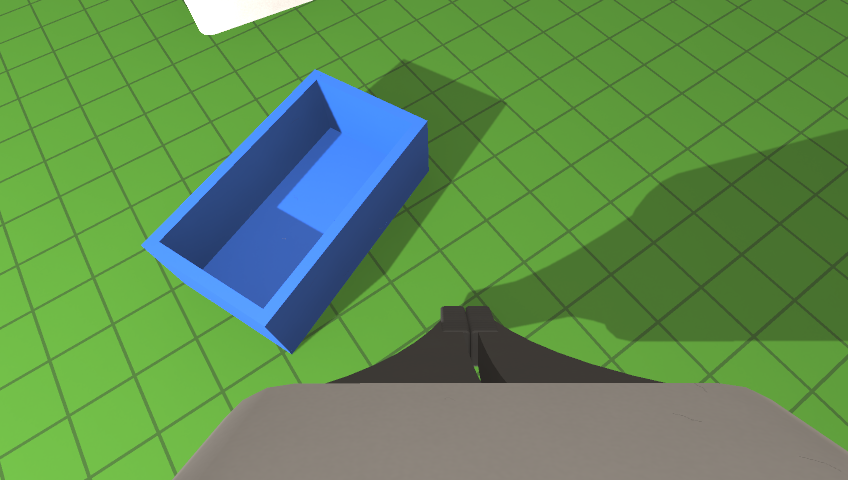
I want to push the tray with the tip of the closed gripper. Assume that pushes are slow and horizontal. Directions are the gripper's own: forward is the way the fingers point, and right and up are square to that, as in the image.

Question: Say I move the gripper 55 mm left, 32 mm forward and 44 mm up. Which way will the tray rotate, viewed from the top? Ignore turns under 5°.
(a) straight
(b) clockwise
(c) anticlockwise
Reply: c

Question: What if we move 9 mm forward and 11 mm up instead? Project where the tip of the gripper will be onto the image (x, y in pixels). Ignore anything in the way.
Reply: (463, 283)

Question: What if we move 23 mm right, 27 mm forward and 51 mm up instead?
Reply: (519, 170)

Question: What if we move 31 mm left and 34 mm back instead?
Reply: (360, 358)

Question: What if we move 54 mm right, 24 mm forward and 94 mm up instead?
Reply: (610, 52)
